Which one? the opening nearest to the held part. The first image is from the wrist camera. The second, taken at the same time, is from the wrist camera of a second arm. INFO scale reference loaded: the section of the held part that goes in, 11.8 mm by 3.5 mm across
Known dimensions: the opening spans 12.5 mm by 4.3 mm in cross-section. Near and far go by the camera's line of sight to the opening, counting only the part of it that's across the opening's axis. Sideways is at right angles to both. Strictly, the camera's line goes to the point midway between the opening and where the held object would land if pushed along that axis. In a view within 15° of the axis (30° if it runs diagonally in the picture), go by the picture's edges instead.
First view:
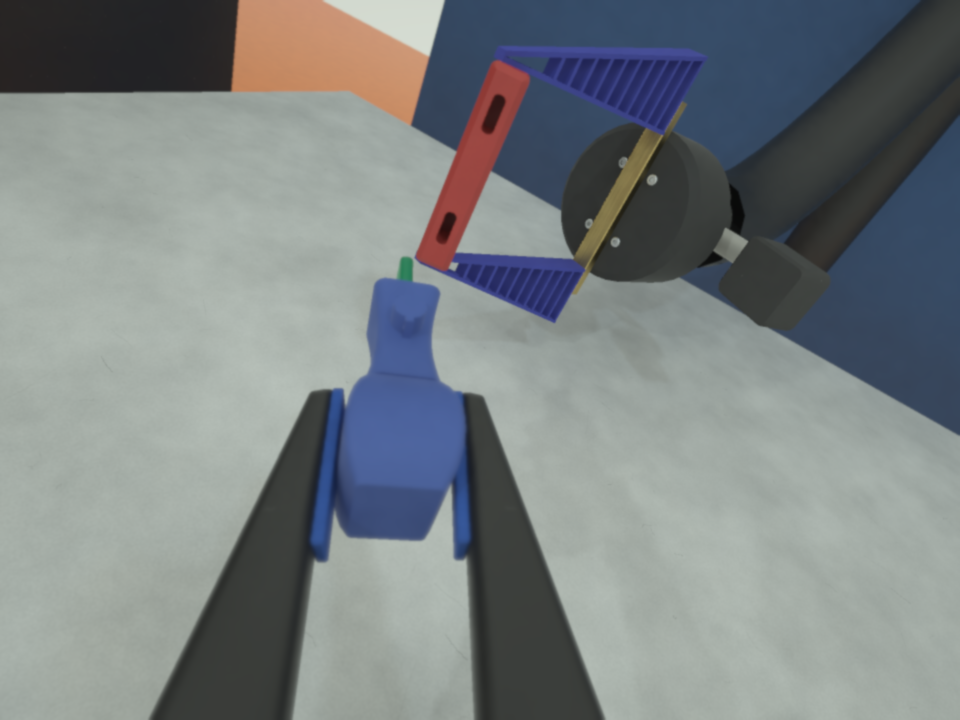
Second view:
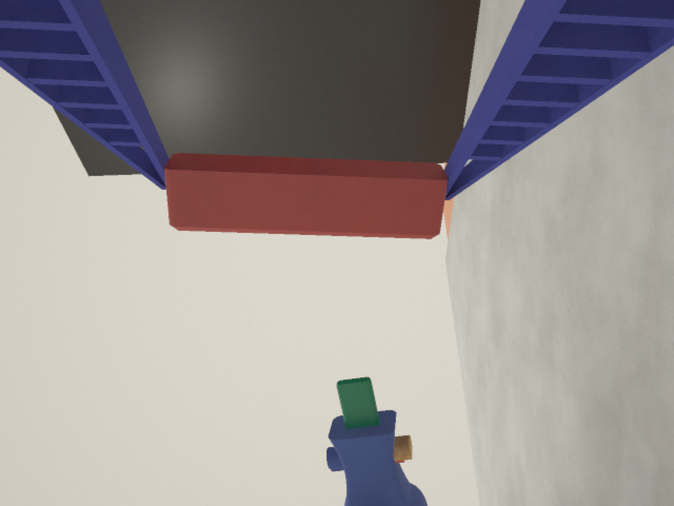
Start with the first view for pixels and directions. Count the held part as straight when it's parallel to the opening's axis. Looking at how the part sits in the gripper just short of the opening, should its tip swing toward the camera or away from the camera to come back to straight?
Its tip should swing 13° away from the camera.
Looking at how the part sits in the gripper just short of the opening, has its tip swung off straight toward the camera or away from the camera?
Its tip has swung 13° toward the camera.
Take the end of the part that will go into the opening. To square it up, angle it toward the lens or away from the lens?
Away from the lens
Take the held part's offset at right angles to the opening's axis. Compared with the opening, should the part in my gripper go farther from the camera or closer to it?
It should go farther from the camera.
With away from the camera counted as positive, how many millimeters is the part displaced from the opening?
-2 mm
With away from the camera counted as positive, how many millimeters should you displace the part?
2 mm
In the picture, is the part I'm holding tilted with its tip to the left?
Yes
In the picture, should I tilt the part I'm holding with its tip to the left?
No
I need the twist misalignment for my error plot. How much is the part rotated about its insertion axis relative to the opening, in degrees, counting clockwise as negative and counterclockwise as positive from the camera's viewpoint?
9°
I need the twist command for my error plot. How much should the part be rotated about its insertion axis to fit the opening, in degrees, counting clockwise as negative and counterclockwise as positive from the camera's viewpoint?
-9°
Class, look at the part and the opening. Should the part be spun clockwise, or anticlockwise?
clockwise
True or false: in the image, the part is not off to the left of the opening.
False
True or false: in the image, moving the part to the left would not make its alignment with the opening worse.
False
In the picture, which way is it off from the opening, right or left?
left
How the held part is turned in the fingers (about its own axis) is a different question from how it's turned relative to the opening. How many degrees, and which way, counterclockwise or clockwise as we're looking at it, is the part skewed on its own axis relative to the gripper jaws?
8 degrees clockwise
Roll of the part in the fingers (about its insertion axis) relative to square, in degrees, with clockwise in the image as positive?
8°
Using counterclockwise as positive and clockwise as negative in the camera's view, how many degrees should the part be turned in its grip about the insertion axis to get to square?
+8°
